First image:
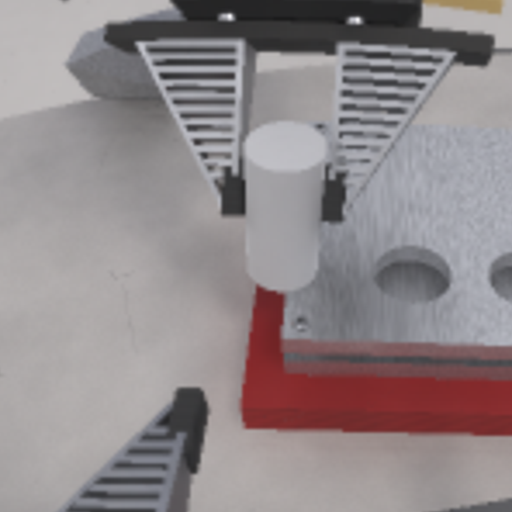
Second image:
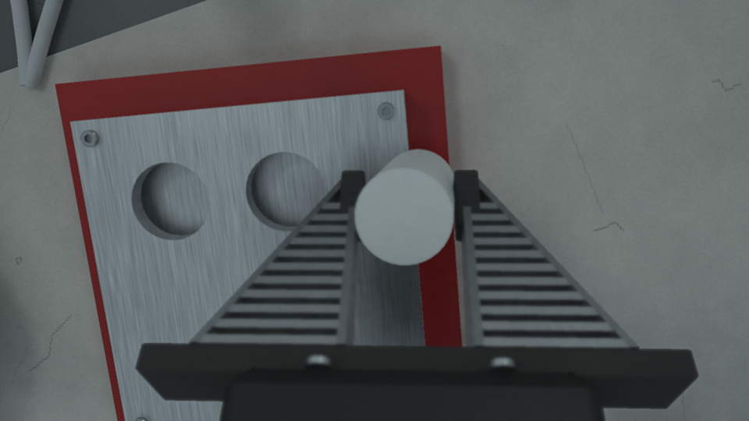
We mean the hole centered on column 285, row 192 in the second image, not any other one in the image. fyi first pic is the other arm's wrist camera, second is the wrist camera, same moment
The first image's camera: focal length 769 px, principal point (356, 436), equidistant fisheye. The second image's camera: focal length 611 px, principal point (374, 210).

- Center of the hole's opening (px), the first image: (412, 273)
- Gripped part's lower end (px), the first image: (282, 265)
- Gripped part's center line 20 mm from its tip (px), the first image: (283, 218)
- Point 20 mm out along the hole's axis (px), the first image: (416, 226)
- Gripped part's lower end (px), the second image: (418, 186)
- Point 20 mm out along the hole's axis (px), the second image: (270, 204)
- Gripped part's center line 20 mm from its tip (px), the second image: (412, 197)
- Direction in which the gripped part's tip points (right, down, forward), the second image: [0.14, -0.18, 0.97]
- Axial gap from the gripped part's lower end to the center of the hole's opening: 1.1 mm
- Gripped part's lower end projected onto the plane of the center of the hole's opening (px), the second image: (418, 185)
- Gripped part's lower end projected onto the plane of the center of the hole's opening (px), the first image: (282, 267)
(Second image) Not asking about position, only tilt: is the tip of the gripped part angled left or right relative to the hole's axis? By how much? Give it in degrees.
4.8° right
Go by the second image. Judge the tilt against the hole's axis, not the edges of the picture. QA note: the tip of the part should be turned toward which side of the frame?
Left
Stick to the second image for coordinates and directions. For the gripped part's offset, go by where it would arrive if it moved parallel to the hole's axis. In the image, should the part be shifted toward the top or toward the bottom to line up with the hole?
Toward the bottom
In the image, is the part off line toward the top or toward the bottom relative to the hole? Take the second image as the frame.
Toward the top
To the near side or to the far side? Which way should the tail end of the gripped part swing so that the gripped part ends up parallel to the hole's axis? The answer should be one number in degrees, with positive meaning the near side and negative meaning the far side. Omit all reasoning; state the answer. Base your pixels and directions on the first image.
-0.8
